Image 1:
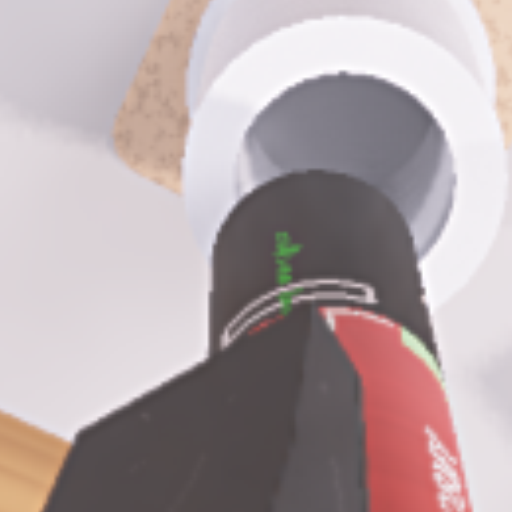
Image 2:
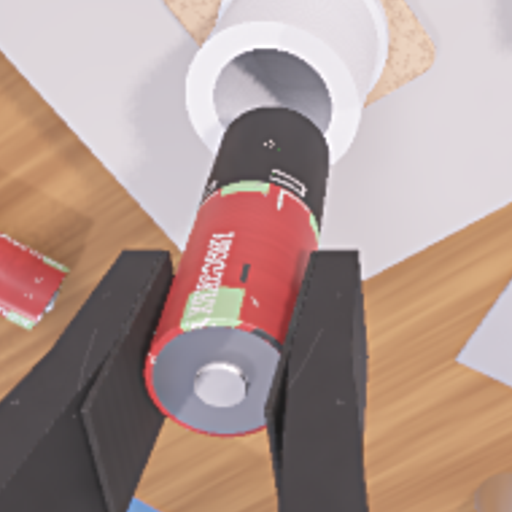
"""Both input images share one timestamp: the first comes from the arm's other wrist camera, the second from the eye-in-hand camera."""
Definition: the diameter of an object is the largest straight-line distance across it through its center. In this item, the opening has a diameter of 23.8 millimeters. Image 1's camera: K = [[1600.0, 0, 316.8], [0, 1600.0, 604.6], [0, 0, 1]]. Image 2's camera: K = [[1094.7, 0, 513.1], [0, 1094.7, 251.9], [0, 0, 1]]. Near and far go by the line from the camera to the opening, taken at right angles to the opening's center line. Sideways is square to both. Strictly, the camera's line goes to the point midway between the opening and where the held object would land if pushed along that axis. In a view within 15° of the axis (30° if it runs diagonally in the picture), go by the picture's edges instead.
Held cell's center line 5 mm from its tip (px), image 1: (315, 289)
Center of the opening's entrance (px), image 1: (344, 185)
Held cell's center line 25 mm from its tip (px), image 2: (260, 219)
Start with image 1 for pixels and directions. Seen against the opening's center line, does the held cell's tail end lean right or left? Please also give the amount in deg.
2° right
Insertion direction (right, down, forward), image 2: [0.00, -0.53, 0.85]
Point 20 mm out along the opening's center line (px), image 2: (252, 148)
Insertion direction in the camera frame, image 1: [0.00, -0.54, 0.84]
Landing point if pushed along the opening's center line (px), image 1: (314, 227)
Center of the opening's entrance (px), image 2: (272, 104)
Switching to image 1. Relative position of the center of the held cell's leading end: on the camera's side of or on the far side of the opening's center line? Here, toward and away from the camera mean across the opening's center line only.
Far side
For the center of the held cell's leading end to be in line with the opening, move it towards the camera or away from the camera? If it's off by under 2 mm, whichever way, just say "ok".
Towards
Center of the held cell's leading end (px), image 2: (275, 155)
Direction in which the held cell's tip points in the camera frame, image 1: [-0.04, -0.59, 0.81]
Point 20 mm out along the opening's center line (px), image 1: (347, 251)
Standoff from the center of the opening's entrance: 12 mm
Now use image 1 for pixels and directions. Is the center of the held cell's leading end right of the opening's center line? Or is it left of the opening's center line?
Left
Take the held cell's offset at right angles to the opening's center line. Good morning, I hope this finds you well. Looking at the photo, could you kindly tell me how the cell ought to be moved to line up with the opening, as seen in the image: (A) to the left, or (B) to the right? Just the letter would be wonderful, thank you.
B
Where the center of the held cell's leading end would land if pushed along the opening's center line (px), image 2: (286, 127)
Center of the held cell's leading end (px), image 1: (313, 268)
